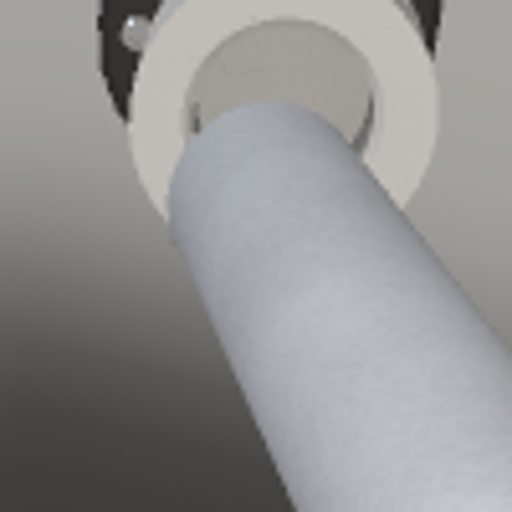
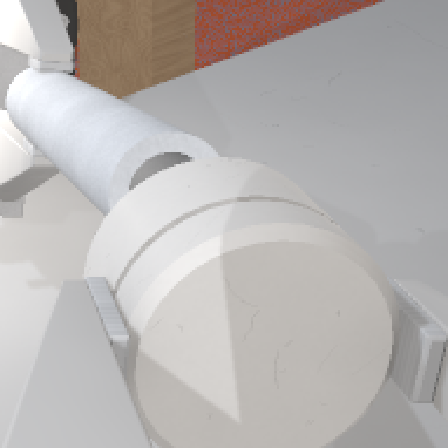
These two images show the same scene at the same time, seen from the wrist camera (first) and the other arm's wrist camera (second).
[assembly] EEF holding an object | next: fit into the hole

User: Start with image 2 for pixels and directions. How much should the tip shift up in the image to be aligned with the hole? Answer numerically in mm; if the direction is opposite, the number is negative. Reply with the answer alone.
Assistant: -1.4
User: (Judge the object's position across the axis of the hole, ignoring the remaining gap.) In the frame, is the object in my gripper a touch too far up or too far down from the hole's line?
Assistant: up
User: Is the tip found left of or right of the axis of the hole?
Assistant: right
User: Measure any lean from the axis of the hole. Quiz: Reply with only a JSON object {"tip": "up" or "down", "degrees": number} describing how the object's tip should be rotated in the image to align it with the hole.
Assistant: {"tip": "down", "degrees": 9}
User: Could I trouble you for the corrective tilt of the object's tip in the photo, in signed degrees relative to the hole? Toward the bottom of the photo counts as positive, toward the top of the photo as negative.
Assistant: +9°
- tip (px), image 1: [264, 198]
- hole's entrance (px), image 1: [282, 119]
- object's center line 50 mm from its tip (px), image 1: [364, 365]
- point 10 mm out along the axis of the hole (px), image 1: [282, 140]
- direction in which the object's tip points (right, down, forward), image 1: [0.01, -0.43, 0.90]
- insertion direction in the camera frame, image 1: [0.17, -0.41, 0.89]
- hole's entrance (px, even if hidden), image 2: [204, 273]
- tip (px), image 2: [168, 192]
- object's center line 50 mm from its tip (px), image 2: [102, 145]
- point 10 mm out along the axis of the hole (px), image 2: [184, 244]
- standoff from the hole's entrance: 27.3 mm
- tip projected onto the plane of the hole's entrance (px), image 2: [220, 263]
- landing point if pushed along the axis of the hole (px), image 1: [265, 136]
